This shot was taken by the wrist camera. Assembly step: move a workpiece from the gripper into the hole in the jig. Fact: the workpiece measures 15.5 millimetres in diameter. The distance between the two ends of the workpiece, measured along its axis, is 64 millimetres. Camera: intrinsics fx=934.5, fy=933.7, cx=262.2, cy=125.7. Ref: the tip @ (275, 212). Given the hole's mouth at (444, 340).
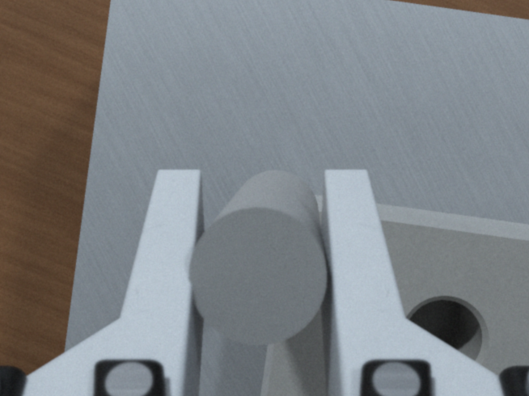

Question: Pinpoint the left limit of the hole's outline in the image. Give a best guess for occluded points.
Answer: (404, 340)
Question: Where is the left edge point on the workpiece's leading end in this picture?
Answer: (232, 212)
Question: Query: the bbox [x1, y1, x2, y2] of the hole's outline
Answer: [404, 301, 483, 378]
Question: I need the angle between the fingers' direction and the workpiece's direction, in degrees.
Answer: 37
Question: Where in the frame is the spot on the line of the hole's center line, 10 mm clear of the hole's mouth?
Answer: (454, 354)
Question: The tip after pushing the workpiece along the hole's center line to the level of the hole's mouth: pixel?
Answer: (274, 200)
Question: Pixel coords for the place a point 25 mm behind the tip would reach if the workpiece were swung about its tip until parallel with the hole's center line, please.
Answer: (277, 235)
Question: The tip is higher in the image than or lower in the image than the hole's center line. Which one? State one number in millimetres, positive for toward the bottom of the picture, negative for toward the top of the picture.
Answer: -28
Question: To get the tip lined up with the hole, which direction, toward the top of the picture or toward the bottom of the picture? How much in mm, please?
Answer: 28 mm down
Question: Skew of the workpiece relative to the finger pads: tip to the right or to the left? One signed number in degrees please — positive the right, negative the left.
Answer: 3
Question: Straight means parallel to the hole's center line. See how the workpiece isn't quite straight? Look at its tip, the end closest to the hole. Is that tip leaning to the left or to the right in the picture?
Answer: Right
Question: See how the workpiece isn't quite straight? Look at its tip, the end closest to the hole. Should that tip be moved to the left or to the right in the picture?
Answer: Left
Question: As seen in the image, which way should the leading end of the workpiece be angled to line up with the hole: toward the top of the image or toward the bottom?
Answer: top
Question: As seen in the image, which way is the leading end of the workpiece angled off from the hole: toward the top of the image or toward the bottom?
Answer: bottom
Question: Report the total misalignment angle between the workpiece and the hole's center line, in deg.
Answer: 3
